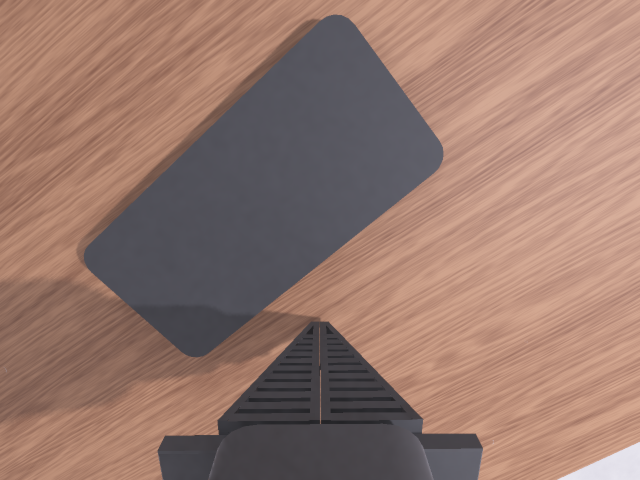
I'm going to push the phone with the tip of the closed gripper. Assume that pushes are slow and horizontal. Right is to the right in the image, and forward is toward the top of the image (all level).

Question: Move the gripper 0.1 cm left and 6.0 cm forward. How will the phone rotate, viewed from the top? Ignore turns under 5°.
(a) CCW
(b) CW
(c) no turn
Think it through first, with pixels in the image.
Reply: The push goes from [319, 326] to [317, 202].
In the image, it goes mostly up.
The center of mass is at [257, 207].
The push's line passes right of the center of mass.
Pushing up, right of the center of mass, turns it counterclockwise.
Answer: a
